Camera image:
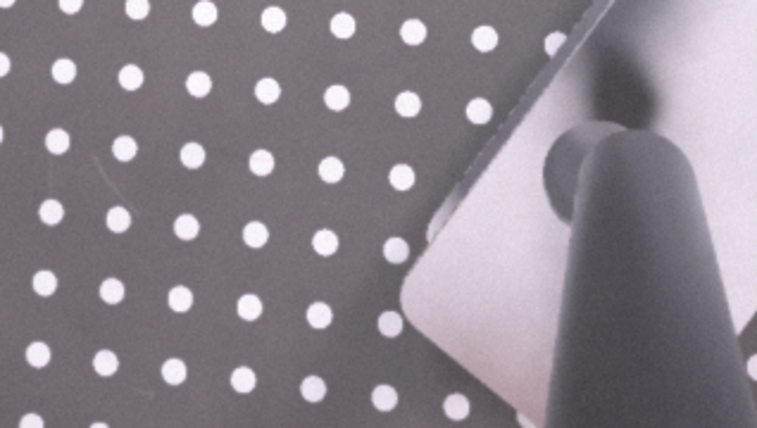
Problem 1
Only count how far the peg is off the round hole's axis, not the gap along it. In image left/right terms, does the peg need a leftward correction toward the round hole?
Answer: Yes
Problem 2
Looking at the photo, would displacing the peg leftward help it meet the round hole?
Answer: Yes
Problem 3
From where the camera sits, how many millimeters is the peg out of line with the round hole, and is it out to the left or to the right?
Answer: 8.2 mm, to the right
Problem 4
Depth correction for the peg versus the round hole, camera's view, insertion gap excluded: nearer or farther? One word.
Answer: farther
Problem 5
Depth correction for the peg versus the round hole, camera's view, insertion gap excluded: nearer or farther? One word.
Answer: farther
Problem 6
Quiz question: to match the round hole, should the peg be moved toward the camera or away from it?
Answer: Away from it
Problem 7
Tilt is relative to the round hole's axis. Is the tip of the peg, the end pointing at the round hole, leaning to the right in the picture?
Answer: Yes
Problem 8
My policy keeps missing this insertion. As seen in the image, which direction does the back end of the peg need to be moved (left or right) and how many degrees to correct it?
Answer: Right, 2 degrees
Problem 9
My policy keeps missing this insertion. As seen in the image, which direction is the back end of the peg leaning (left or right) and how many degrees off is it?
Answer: Left, 2 degrees
